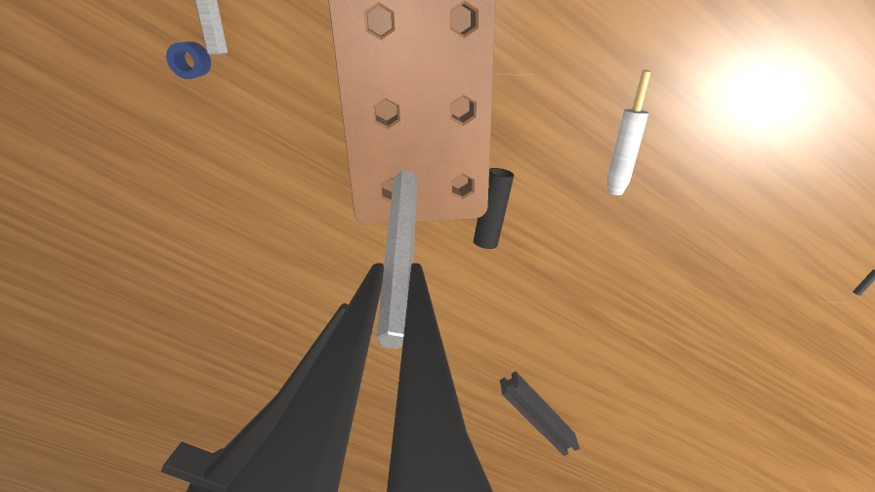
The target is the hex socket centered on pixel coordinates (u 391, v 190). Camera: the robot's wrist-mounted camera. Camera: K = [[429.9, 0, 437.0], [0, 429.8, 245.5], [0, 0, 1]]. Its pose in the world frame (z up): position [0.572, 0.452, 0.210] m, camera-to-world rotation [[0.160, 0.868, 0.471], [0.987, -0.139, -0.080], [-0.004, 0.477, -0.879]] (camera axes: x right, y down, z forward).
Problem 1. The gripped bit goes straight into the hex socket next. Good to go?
No. Tilt the gripped bit's back end 7° right and 19° towards the camera, pivoting on its tip. Turn it 12° clockwise, as seen from its back end. Move the gripped bit 0.0059 m left and 0.0107 m away from the camera. Then push it straight in.
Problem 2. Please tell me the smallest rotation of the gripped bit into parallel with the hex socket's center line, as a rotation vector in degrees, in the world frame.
[-9, -18, 2]
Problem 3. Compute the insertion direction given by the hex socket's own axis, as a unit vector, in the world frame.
[-0.02, -0.11, -0.99]
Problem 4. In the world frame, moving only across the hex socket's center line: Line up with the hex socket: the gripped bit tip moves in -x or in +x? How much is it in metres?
0.0099 m +x
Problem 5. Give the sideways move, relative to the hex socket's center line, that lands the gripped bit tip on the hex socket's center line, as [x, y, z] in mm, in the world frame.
[9.9, -7.1, 0.6]
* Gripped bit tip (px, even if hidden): (405, 178)
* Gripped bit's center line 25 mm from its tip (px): (402, 224)
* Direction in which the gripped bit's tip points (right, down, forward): [0.00, -0.74, 0.68]
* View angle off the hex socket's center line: 21°
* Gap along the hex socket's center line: 0.0164 m
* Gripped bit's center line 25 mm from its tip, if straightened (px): (409, 204)
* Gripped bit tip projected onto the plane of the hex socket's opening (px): (403, 165)
